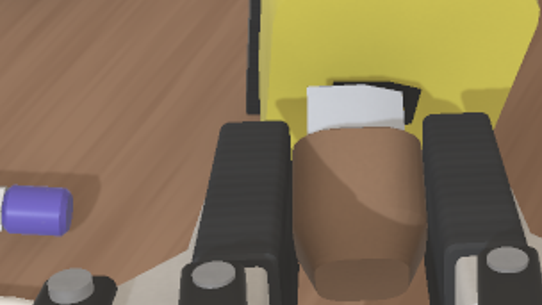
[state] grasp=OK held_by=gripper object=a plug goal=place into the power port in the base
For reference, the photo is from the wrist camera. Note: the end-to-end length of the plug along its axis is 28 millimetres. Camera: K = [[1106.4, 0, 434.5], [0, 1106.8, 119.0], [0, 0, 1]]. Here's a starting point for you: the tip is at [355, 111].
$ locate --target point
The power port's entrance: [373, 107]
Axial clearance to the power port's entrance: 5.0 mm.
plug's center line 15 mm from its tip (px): [359, 198]
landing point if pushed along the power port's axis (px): [353, 84]
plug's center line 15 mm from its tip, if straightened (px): [363, 199]
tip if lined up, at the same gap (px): [375, 133]
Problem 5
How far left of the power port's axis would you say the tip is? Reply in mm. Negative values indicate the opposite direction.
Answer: 2.8
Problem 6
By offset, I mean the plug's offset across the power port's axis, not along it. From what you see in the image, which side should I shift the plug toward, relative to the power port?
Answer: The right
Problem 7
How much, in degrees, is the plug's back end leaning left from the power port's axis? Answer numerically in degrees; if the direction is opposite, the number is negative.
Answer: 2
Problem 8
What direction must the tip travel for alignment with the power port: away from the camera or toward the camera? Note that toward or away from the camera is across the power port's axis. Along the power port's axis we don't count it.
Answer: away
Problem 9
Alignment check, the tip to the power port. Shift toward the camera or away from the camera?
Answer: away
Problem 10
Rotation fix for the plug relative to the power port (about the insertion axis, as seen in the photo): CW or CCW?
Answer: CW
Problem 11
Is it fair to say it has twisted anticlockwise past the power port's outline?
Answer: Yes
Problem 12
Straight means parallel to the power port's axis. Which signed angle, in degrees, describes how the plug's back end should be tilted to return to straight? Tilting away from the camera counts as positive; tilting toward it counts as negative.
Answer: +2°
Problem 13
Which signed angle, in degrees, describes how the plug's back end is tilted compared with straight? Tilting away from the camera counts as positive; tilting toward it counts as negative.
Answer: -2°
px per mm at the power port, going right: 6.2
